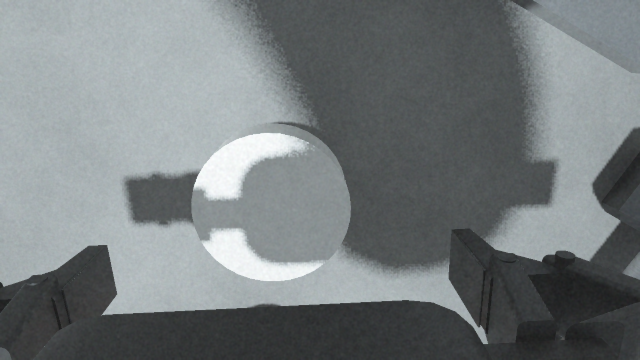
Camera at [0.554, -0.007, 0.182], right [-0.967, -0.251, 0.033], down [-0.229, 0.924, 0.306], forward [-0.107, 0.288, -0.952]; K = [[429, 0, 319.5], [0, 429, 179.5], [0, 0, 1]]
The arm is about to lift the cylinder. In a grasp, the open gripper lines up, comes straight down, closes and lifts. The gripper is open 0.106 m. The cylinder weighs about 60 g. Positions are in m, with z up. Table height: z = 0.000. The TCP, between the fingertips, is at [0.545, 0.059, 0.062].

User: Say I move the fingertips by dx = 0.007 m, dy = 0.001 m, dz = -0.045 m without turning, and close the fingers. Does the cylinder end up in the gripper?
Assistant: Yes

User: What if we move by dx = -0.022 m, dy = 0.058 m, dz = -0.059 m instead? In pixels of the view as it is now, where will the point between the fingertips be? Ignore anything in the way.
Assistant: [306, 315]

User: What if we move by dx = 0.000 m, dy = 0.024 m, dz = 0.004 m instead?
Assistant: [265, 332]

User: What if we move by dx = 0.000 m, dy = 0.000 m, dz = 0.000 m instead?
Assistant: [282, 262]
